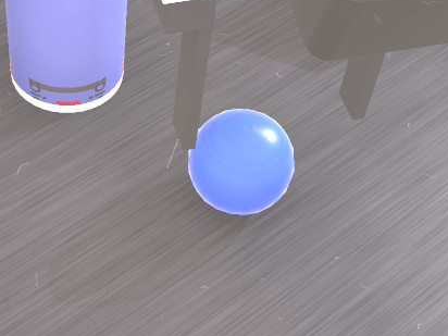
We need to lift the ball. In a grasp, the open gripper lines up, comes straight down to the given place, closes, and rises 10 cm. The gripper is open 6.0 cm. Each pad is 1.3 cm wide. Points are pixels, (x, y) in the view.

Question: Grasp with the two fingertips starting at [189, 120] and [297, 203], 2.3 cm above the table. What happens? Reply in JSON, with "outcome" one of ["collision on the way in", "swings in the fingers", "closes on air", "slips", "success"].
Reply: {"outcome": "success"}
